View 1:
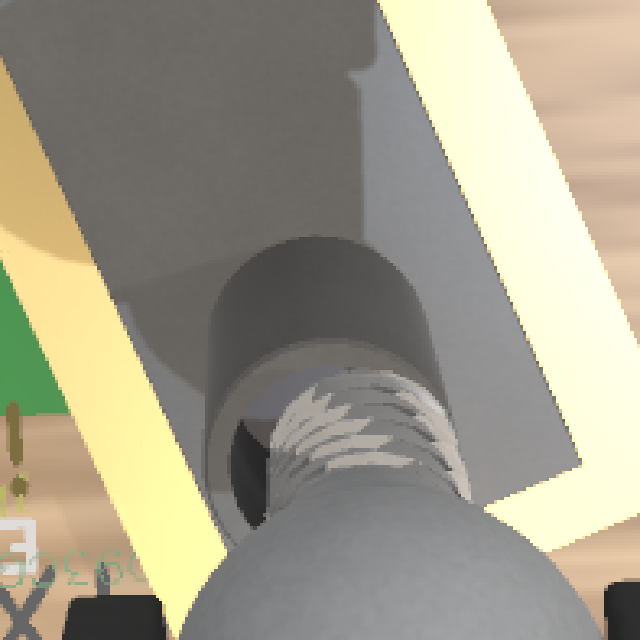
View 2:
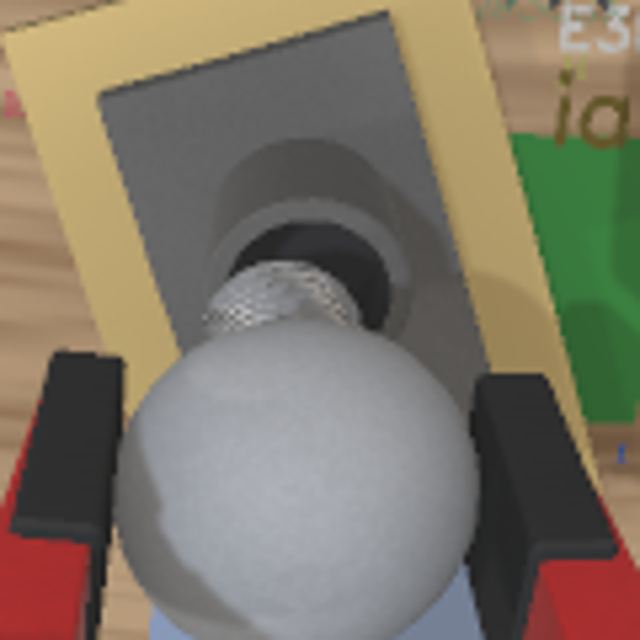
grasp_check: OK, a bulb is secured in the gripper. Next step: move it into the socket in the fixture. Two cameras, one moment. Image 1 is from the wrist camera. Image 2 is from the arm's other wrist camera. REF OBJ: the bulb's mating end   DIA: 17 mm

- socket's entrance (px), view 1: x=331, y=465
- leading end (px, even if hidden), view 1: x=364, y=459
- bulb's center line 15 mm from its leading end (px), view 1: x=374, y=558
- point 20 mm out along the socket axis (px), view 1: x=346, y=600
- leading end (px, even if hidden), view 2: x=281, y=328
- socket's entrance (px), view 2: x=308, y=296
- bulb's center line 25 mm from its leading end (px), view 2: x=290, y=433
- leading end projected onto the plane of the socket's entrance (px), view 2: x=281, y=314
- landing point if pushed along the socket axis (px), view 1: x=360, y=437
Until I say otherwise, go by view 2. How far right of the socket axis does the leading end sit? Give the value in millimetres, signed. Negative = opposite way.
-3.0
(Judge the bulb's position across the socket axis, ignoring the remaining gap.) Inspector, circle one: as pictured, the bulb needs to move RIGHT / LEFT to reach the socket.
Right
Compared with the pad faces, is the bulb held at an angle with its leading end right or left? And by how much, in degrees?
0°
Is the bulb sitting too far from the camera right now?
Yes
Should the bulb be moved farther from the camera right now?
No
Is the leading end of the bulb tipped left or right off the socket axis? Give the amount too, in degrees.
1° left
